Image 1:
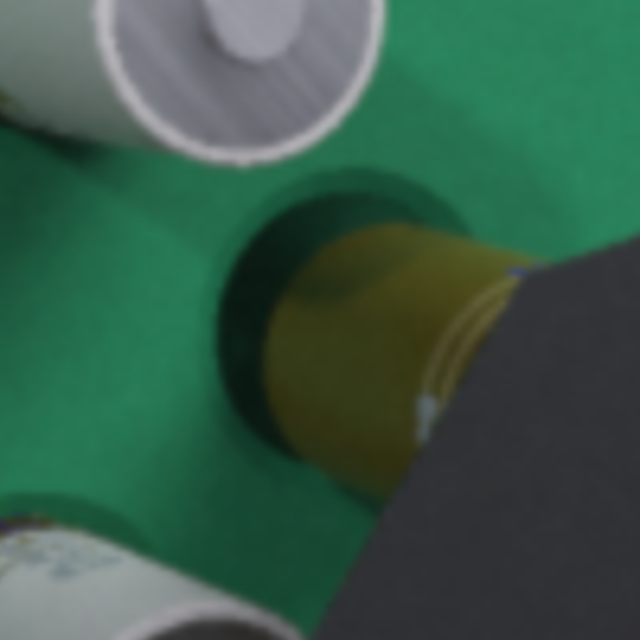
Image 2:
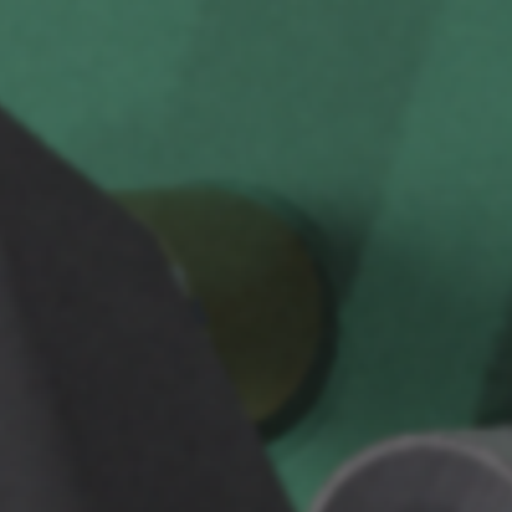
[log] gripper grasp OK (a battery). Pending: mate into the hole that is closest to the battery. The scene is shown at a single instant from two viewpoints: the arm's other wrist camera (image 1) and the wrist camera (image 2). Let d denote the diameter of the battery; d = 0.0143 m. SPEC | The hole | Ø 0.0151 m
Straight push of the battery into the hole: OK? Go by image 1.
Not yet. Swing the battery's rear end 2.6° further from the camera, pivoting on its tip. Shift the battery 0.001 m toward the top of the picture and 0.001 m nearer to the camera. Then push it straight in.
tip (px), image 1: (388, 357)
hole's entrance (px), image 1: (350, 332)
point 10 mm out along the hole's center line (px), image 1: (433, 354)
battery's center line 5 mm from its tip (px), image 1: (426, 370)
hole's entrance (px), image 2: (214, 328)
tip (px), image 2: (206, 310)
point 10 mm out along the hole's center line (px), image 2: (147, 328)
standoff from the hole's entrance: 0.003 m
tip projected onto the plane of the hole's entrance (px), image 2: (226, 310)
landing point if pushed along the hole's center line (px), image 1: (363, 350)

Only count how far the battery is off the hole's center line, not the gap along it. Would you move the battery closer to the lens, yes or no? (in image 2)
No

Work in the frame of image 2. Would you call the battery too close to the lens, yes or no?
Yes
